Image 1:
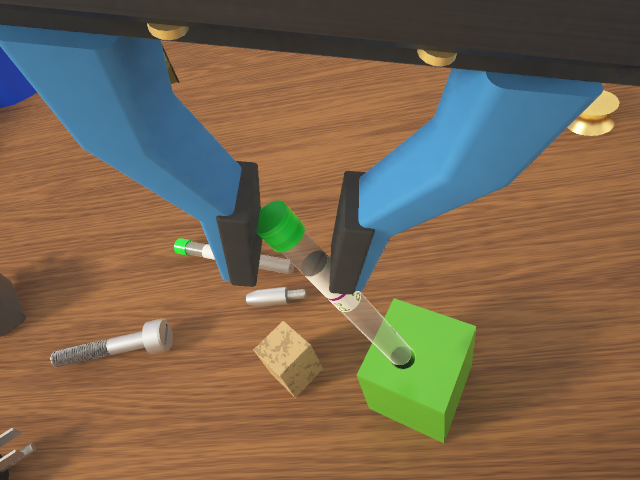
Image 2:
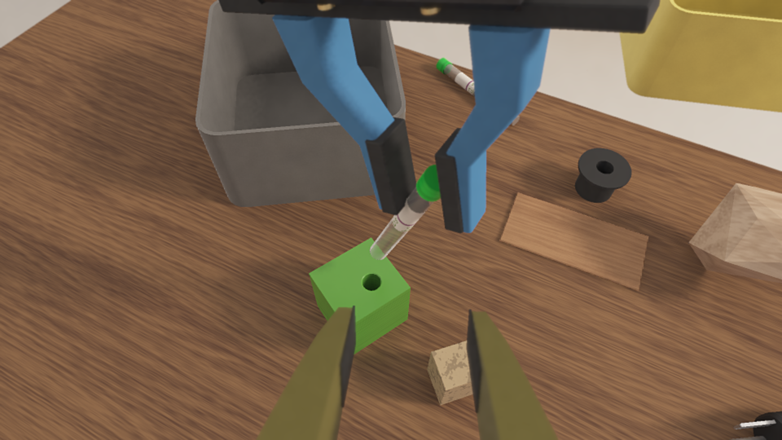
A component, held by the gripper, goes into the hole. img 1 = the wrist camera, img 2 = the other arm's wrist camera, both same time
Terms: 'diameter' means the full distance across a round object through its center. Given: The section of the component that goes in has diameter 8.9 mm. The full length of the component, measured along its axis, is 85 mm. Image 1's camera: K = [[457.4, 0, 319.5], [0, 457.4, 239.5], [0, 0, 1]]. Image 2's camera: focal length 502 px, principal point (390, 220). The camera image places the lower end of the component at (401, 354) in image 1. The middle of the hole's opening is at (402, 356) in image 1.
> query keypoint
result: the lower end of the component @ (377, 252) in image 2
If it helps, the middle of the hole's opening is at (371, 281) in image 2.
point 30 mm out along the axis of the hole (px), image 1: (397, 323)
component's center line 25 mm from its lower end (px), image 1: (372, 324)
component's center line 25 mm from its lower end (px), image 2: (391, 235)
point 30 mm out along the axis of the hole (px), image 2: (370, 253)
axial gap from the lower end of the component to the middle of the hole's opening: 19.4 mm
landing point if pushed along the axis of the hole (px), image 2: (378, 270)
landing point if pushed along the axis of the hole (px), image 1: (404, 374)

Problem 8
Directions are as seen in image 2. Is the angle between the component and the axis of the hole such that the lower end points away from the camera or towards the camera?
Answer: away

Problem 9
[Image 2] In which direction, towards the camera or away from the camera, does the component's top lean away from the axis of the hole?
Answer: towards

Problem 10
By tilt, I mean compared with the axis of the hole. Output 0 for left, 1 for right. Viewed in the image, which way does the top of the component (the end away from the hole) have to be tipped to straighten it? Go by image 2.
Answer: 0

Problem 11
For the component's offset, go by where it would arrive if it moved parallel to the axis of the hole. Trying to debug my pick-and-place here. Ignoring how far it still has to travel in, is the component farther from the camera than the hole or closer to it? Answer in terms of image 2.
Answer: Farther

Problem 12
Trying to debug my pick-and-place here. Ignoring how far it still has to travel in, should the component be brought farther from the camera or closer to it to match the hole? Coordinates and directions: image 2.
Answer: Closer

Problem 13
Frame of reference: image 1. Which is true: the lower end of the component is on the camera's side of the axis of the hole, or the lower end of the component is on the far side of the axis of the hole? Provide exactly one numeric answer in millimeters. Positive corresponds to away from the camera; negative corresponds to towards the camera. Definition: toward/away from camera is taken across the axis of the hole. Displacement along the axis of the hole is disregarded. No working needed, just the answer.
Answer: -7.7

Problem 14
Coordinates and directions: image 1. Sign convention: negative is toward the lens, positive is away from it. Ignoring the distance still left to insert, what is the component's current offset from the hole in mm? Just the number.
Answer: -7.7
